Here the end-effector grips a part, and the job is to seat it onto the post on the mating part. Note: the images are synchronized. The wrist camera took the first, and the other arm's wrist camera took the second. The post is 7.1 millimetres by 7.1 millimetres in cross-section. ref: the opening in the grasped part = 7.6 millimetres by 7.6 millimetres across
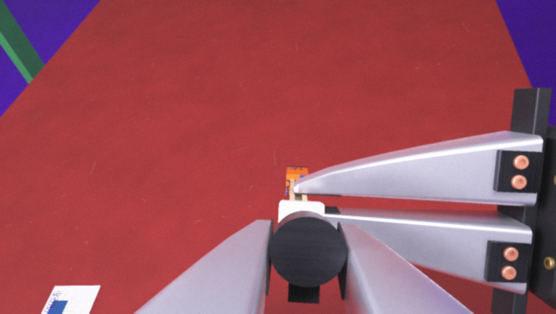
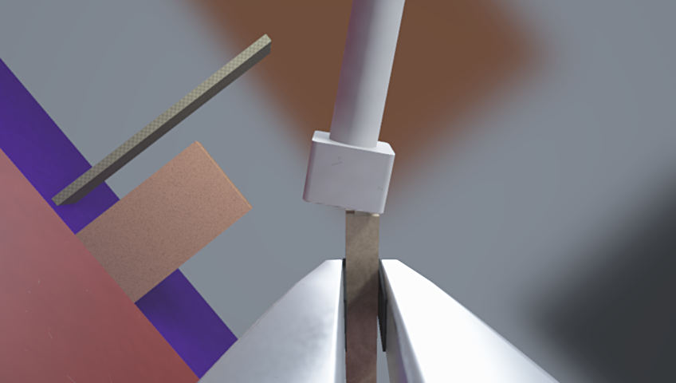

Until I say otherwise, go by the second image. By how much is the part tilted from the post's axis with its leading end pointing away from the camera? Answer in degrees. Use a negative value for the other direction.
0

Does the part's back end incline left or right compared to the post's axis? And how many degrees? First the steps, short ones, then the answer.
Leading end at [342, 198]
30 mm back along its center line: [368, 57]
If it were straight, that would be at [342, 55]
The difference has a component of 25.5 px right
At about 4.91 px/mm, that's 25.5 / 4.91 = 5.2 mm
Its back end leans asin(5.2 / 30) = 10° that way, so its leading end points left
Answer: right, 10 degrees

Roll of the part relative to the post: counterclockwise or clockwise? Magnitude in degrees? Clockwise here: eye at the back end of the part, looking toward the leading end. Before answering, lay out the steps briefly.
Across its leading end, its midline runs from [304, 191] to [380, 205]
Matched to the post, that would run from [304, 191] to [380, 205]
So it's rolled about 0°
Answer: 0 degrees

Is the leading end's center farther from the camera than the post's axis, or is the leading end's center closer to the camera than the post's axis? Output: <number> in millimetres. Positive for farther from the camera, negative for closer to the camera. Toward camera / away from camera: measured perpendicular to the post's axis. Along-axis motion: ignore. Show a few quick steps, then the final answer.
The second image: leading end at [342, 198], post at [362, 211]
The first image: leading end at [300, 221], post at [298, 209]
Let g be the gap along the axis, d the offset away from the second image's camera, and s the offset to the right in the second image
s ≈ -4.3 mm
In the second image it looks 2.8 mm out along the axis: 0.96 g + 0.26 d = 2.8
In the first image it looks 0.5 mm across the axis (right is positive): -0.99 d + 0.12 s = 0.5
Solving: g = 3.2 mm, d = -1.0 mm
Answer: -1.0
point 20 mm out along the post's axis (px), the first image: [298, 222]
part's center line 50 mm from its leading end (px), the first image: [304, 237]
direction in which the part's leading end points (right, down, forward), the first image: [0.03, 0.05, 1.00]
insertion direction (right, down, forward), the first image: [0.03, -0.12, 0.99]
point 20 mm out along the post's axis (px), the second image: [363, 120]
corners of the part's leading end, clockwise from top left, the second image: [306, 183], [377, 195], [383, 215], [301, 201]
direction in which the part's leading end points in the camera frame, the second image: [-0.17, 0.96, 0.22]
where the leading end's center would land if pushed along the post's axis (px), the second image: [342, 213]
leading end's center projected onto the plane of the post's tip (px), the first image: [300, 219]

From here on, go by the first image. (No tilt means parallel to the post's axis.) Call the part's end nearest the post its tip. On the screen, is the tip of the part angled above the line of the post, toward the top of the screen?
No

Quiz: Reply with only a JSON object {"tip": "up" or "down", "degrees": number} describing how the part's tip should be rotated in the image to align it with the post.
{"tip": "up", "degrees": 10}
